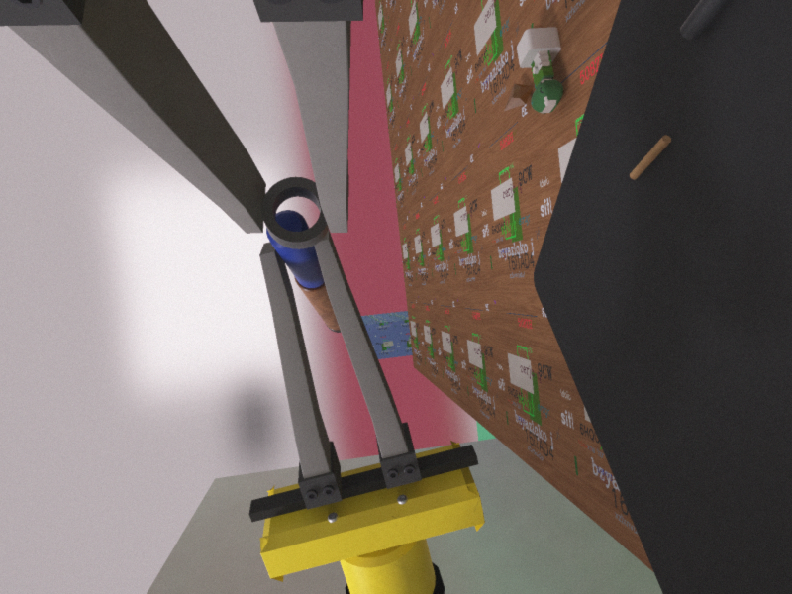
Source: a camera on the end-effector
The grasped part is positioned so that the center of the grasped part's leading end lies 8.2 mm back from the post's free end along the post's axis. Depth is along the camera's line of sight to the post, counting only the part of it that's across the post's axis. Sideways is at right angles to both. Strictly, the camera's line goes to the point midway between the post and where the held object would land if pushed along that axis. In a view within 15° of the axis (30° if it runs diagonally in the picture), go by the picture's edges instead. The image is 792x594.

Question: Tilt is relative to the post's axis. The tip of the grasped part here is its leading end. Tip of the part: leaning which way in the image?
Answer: Left
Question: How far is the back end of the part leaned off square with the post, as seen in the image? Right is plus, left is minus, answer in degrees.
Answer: 5°
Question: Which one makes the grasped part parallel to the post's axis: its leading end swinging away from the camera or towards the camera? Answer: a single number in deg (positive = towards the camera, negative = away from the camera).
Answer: 7
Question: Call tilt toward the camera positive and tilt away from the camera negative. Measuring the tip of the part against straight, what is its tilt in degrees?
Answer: -7°
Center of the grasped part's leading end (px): (298, 217)
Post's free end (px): (285, 227)
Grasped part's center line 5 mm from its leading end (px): (297, 213)
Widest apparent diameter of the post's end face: 32 px
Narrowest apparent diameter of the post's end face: 29 px
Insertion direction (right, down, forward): [0.02, 0.24, 0.97]
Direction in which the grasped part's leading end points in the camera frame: [-0.11, 0.18, 0.98]
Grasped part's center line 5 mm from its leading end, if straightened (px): (295, 212)
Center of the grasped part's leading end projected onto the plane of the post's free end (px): (302, 226)
